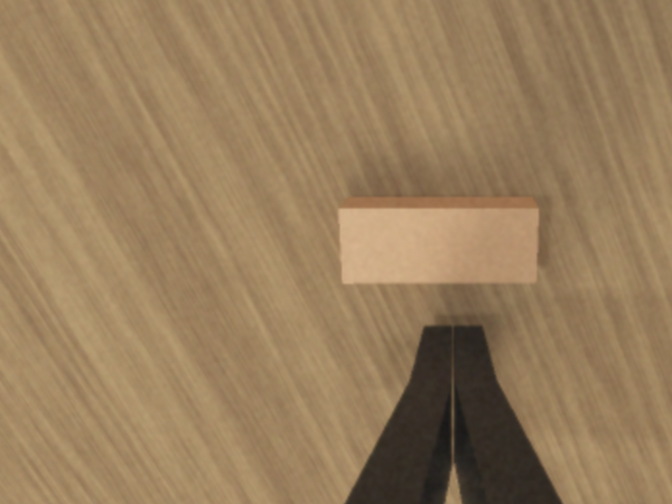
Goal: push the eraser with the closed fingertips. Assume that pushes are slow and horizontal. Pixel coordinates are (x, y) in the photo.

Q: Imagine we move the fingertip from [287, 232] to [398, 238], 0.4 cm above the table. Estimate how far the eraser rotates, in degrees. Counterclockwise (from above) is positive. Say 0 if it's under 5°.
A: 0
